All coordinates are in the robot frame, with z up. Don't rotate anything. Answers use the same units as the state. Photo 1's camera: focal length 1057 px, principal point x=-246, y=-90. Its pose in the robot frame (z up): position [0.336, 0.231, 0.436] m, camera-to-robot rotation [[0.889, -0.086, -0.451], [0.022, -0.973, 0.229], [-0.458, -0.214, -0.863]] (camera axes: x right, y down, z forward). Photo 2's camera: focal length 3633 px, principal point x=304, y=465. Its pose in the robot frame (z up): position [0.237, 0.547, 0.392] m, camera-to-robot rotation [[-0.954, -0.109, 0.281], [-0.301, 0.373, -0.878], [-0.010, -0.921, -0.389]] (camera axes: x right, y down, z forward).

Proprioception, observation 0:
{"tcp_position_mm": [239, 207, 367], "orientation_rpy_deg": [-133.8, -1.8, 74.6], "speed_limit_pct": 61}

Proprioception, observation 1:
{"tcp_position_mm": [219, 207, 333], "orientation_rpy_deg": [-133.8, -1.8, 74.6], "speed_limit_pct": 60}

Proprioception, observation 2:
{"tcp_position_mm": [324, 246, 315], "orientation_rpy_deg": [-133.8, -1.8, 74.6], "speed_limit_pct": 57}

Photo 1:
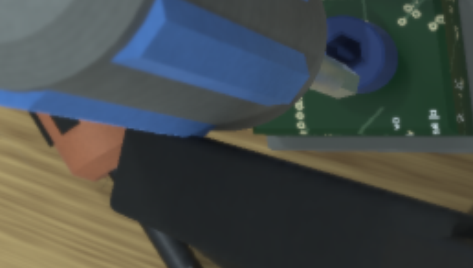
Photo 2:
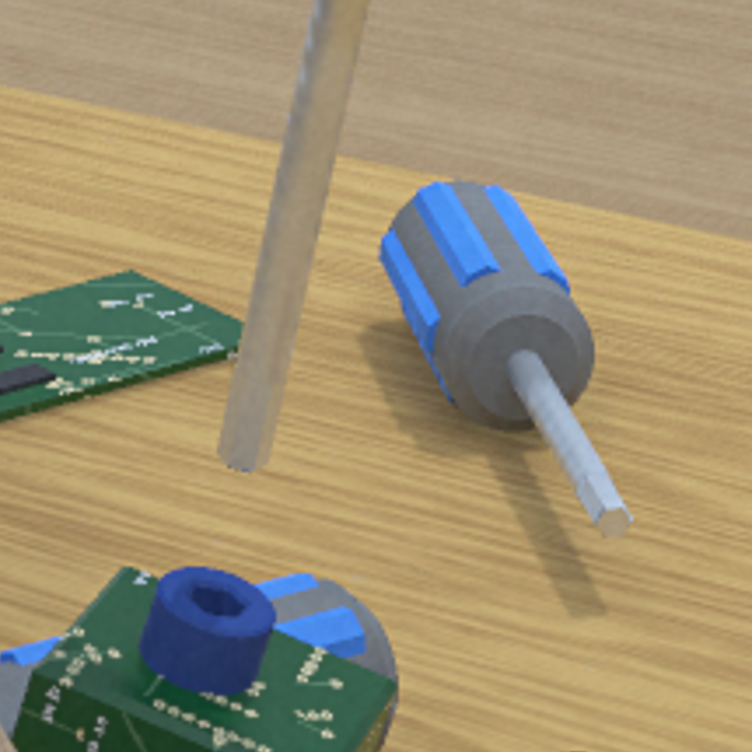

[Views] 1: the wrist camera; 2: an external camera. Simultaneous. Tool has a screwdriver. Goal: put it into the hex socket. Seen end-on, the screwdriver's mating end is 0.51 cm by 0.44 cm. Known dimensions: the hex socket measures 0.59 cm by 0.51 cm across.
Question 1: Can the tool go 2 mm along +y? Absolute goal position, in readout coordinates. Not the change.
[324, 248, 315]

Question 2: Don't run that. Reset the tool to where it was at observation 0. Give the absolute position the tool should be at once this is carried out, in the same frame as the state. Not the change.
[239, 207, 367]

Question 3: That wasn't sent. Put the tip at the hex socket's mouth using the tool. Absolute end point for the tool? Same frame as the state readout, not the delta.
[325, 251, 303]
